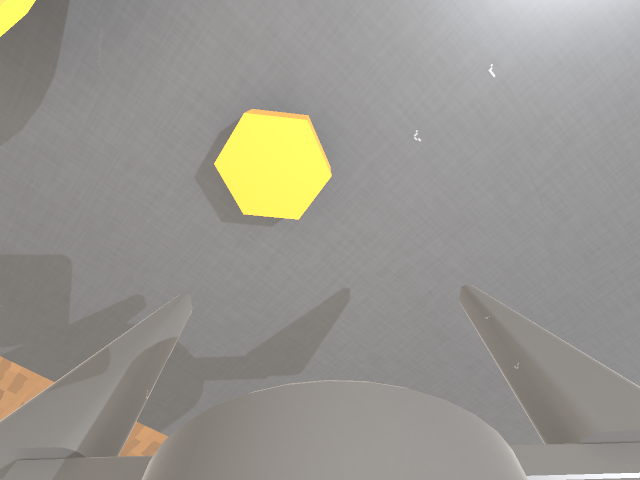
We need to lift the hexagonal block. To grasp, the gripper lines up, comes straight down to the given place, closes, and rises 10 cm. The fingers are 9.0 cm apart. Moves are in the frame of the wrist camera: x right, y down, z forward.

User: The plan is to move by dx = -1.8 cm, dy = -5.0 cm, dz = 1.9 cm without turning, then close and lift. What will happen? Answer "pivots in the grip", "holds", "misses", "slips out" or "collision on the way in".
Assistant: holds

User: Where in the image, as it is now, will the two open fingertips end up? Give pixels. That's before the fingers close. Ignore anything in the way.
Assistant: (163, 164) and (392, 156)
